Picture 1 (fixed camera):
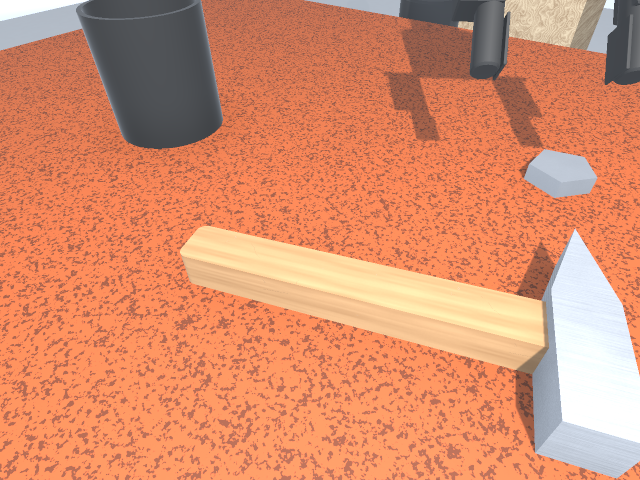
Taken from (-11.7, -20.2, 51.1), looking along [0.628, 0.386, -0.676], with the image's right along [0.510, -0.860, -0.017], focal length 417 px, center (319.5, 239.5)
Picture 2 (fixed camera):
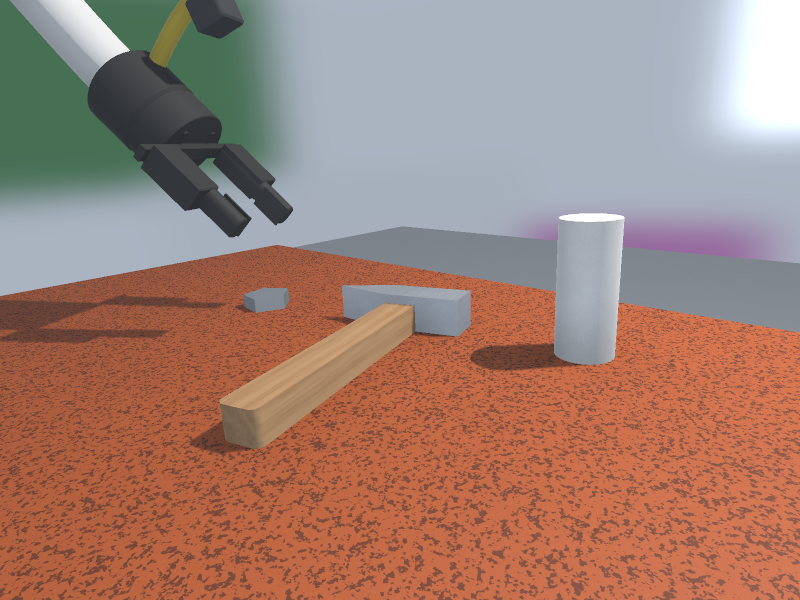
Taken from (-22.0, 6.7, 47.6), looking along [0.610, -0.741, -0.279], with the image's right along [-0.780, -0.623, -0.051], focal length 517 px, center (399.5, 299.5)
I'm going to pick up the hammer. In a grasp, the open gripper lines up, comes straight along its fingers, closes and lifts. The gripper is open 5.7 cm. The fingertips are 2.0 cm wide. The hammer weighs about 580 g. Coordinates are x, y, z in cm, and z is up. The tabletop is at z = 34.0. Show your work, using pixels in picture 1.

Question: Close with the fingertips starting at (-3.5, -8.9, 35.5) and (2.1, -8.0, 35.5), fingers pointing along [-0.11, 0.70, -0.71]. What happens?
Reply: Open fingertips: (211, 299) and (265, 226)
Their height above the table: 1.5 cm
Way in: clear.
The fingers overlap it by 1.8 cm from their tips.
Width at the pads: 2.6 cm
Once gripped, the pads press on it head-on.
Weight: about 580 g
Center of mass: (552, 342)
That's more twist than the pads can resist.
Answer: It swings in the fingers, since they grip too far from its center of mass.
